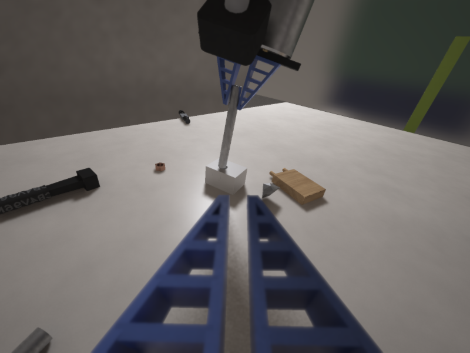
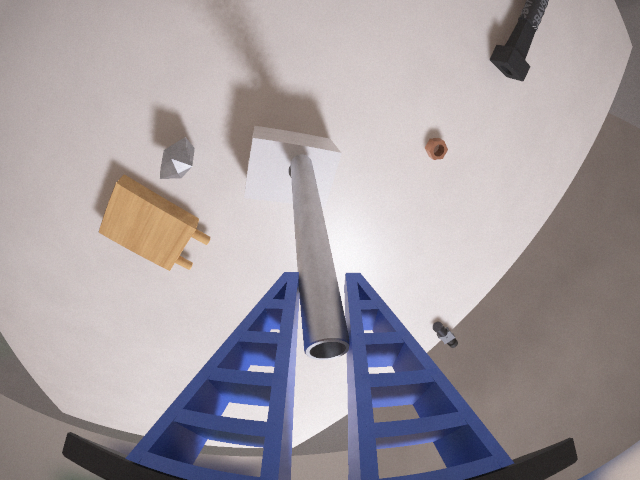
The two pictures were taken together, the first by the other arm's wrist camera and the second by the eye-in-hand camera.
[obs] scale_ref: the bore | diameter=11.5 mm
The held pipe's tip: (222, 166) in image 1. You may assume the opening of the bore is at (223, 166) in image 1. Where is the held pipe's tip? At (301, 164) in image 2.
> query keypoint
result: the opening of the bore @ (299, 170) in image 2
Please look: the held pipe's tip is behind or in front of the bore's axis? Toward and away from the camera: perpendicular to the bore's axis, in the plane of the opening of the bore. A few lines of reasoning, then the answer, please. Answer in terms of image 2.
Image 2: tip at (301, 164), bore at (299, 170)
Image 1: tip at (222, 166), bore at (223, 166)
Let g be the gap along the axis, d the offset away from image 2's camera, and s the offset to the right in image 2
s ≈ 1.6 mm
In image 2 it looks -2.7 mm out along the axis: 0.4 g + 0.92 d - 0.01 s = -2.7
In image 1 it looks 0.6 mm out along the axis: 0.88 g + 0.48 d = 0.6
Solving: g = 3.0 mm, d = -4.2 mm
=> In front
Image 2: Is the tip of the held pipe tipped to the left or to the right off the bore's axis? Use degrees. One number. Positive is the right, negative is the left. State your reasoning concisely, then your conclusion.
Tip at (301, 164)
50 mm back along its center line: (310, 226)
If it were straight, that would be at (320, 219)
The difference has a component of 12.4 px to the left
At about 3.03 px/mm, that's 12.4 / 3.03 = 4.1 mm
Its rear end leans asin(4.1 / 50) = 5° that way, so its tip points to the right
=> 5
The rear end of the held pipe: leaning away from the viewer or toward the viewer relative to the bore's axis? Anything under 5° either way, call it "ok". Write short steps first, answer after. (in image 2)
If it were straight, the held pipe would be seen about 23° from end-on
It's seen about 25° from end-on
Its rear end leans 25 - 23 = 2° away from the viewer, so its tip points toward the viewer
=> ok
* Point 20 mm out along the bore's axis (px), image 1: (224, 152)
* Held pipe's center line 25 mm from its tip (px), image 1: (225, 148)
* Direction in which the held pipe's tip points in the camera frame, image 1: [-0.19, 0.86, 0.47]
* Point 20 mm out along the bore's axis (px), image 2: (305, 188)
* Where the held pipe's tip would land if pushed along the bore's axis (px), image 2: (300, 162)
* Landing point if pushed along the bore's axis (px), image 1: (221, 168)
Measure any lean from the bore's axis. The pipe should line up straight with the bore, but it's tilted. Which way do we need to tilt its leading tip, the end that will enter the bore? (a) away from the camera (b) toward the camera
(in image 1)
a
